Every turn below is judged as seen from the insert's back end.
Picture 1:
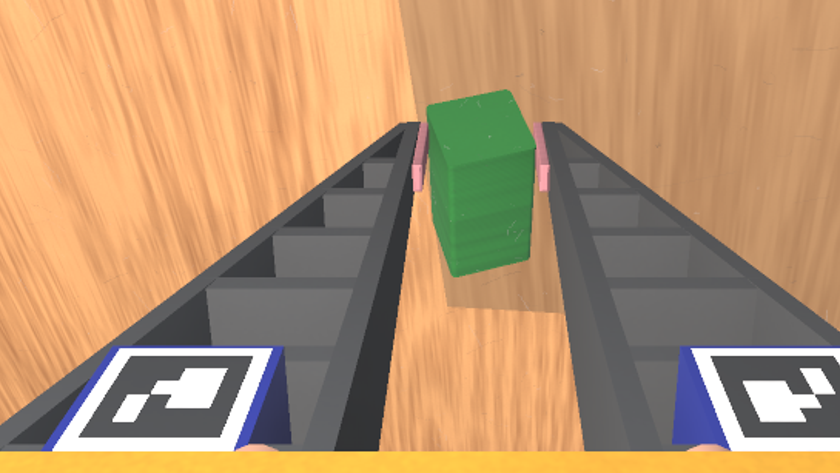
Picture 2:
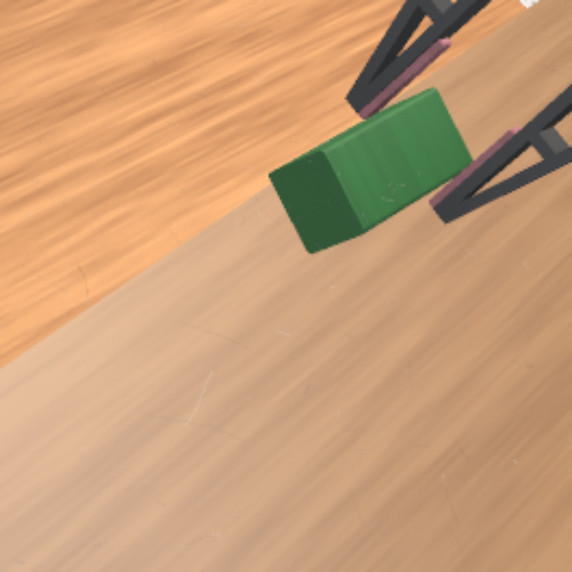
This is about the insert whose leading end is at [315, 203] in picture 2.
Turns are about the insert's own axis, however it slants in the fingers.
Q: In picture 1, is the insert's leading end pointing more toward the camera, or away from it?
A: Away
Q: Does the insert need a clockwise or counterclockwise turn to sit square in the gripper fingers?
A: Clockwise
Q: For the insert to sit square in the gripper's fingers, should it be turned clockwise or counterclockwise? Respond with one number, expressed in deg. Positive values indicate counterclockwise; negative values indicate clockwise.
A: -17
